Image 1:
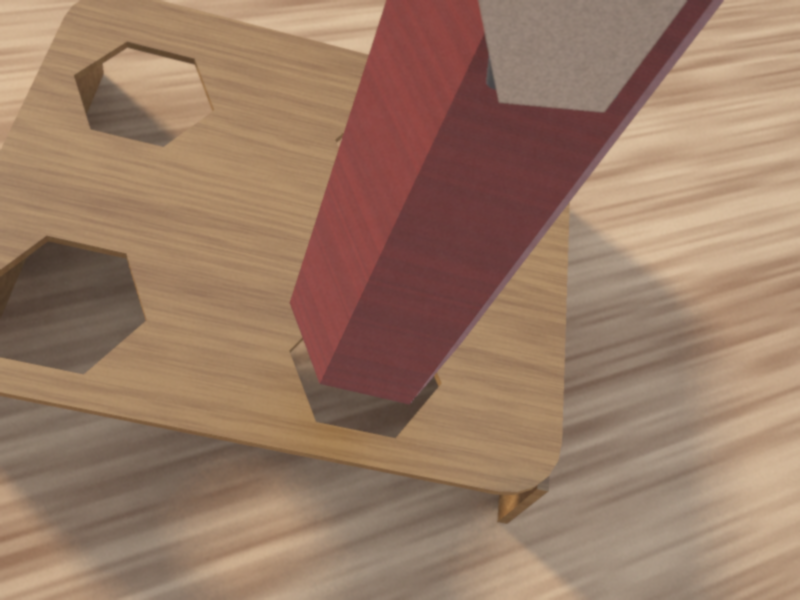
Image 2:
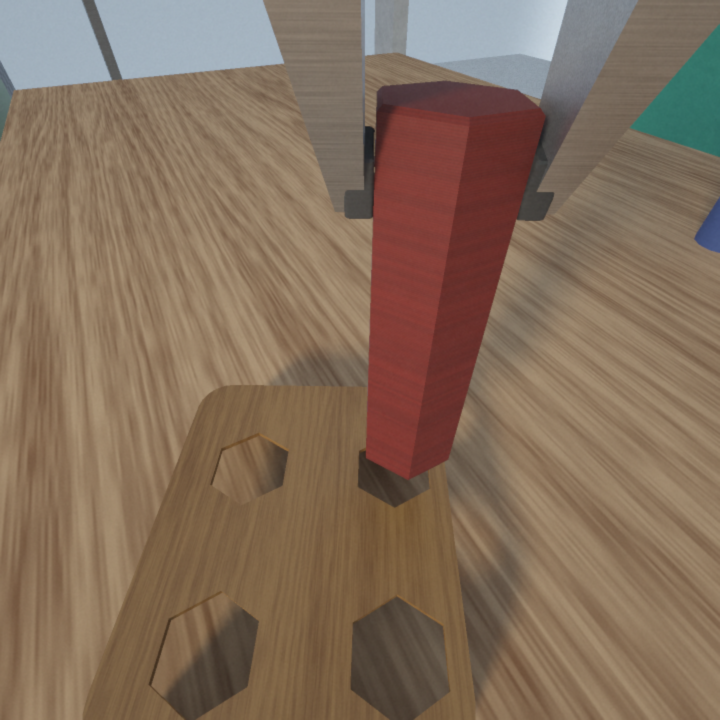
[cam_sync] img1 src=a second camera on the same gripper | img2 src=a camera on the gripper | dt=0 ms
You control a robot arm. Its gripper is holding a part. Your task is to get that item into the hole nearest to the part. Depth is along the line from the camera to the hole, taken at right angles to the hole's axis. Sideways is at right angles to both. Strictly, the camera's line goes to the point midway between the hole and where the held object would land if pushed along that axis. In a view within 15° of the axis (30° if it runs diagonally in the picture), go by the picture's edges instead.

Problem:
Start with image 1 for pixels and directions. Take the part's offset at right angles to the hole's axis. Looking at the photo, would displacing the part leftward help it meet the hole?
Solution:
No
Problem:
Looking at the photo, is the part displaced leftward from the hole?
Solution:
Yes
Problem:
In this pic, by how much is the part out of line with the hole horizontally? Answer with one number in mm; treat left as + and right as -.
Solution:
+1.9 mm
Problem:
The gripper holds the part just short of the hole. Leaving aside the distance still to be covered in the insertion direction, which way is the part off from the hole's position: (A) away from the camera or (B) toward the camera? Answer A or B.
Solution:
B
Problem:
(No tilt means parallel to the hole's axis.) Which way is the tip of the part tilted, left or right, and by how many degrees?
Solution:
Left, 3 degrees
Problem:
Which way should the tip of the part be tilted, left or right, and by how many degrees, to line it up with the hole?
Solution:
Right, 3 degrees
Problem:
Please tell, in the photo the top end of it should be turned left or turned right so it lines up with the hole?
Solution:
left
